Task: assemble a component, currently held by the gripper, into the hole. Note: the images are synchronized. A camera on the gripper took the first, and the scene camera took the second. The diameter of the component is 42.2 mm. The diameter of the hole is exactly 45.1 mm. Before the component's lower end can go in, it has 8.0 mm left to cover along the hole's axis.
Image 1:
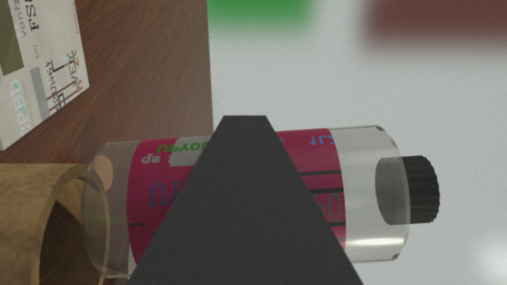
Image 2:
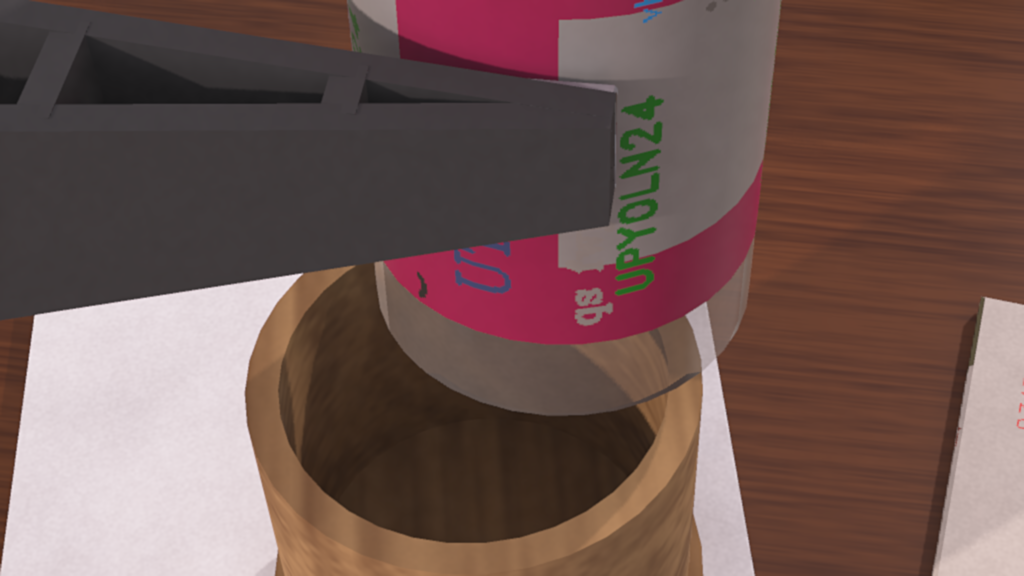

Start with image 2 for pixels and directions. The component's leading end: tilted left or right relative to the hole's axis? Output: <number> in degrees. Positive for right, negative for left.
-1
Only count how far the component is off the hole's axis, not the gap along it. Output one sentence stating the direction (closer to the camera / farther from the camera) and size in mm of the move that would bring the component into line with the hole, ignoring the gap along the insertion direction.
Move it 6.3 mm closer to the camera.
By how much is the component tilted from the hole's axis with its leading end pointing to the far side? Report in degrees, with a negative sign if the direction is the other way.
-4
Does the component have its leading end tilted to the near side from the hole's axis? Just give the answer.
yes
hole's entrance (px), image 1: (79, 249)
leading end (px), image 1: (109, 208)
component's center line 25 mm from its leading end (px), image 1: (187, 203)
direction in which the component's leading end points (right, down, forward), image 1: [-1.00, 0.07, 0.02]
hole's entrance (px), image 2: (473, 375)
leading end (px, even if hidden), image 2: (562, 285)
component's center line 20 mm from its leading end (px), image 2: (562, 154)
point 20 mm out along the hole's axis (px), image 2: (464, 263)
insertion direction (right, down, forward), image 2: [0.03, 0.64, 0.77]
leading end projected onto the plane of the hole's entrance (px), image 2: (563, 328)
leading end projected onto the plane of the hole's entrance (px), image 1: (84, 208)
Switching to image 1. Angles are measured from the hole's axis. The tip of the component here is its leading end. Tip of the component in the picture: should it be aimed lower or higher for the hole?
higher
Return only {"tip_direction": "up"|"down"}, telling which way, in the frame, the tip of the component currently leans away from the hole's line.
{"tip_direction": "down"}
